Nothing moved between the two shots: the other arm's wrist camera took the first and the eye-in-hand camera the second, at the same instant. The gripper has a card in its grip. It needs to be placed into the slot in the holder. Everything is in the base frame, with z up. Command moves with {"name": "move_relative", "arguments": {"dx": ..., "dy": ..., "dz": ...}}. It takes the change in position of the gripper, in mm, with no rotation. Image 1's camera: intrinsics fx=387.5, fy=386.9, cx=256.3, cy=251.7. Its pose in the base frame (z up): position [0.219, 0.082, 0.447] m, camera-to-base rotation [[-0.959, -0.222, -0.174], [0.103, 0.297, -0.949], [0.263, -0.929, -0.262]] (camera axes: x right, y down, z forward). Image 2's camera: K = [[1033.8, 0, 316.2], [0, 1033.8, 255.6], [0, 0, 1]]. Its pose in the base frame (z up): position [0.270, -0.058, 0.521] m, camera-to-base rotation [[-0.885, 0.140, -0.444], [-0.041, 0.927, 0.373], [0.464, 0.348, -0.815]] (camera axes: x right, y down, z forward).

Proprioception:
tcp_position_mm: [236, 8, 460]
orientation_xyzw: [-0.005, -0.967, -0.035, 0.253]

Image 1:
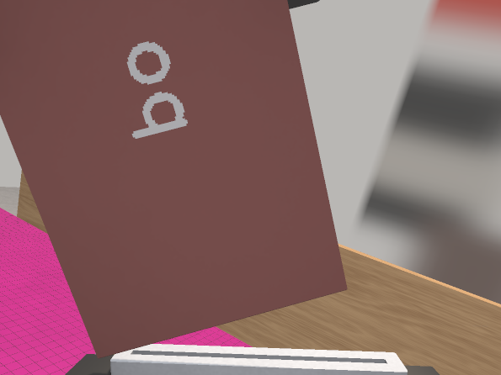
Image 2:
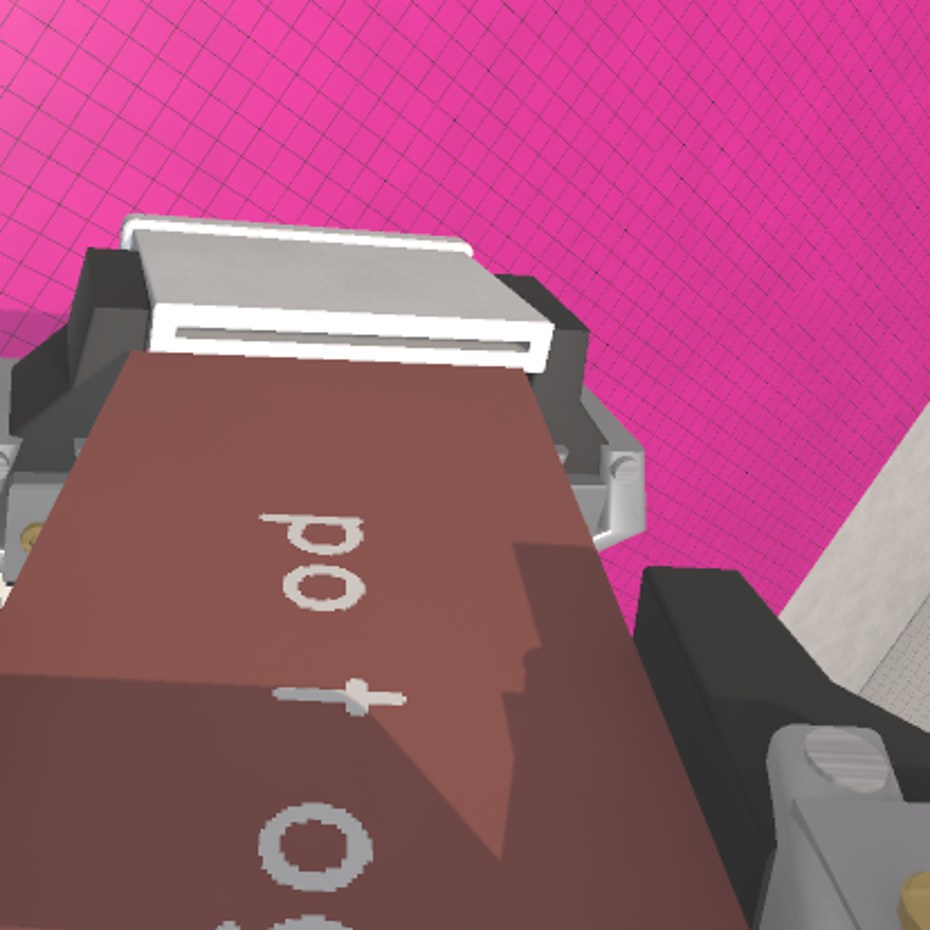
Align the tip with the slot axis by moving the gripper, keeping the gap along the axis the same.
{"name": "move_relative", "arguments": {"dx": -7, "dy": 1, "dz": 2}}
